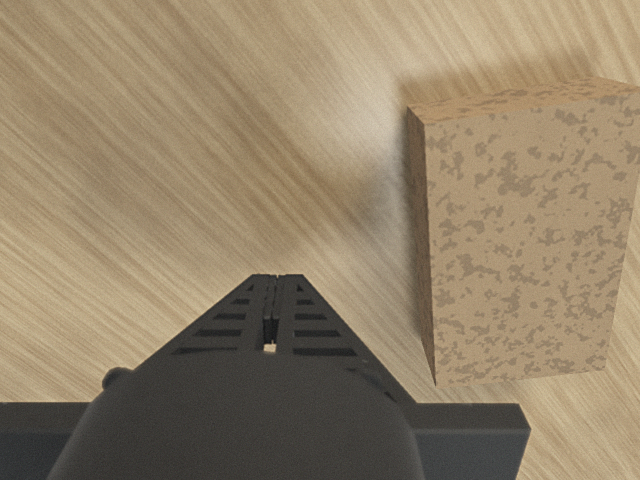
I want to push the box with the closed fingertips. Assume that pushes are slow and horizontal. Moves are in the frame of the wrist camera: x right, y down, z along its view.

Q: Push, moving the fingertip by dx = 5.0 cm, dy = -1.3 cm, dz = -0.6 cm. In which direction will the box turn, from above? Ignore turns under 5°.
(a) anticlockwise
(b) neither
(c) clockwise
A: c

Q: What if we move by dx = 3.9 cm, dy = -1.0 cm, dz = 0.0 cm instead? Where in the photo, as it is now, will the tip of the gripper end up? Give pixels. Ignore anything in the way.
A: (423, 250)
